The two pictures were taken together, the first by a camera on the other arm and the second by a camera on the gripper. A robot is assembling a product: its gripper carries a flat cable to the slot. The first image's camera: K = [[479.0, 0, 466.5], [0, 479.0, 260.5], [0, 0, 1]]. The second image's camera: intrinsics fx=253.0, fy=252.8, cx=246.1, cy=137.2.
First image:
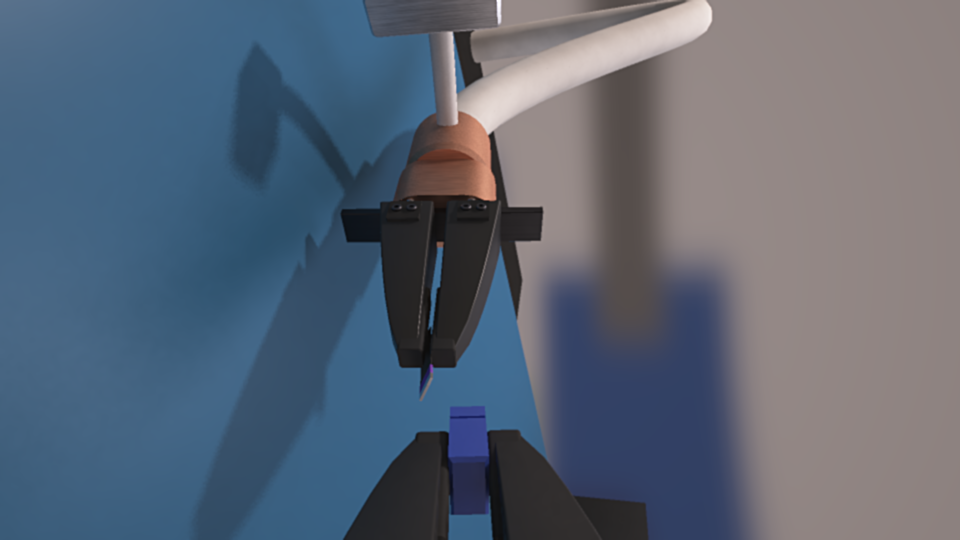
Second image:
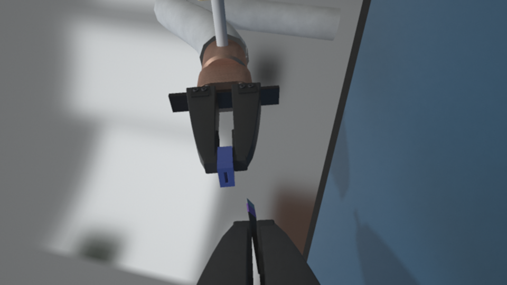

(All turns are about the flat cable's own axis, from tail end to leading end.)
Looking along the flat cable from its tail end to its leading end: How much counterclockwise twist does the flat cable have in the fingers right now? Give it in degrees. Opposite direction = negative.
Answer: 26
